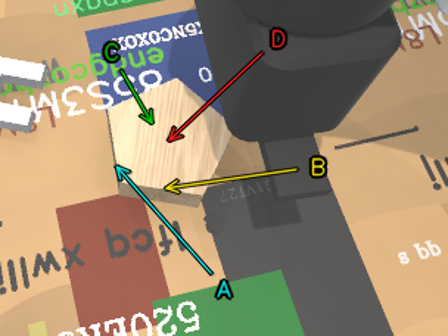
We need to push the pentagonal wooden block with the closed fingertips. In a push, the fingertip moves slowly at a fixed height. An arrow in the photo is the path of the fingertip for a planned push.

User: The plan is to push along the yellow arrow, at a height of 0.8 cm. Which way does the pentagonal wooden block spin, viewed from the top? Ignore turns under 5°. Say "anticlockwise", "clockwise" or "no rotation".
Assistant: clockwise
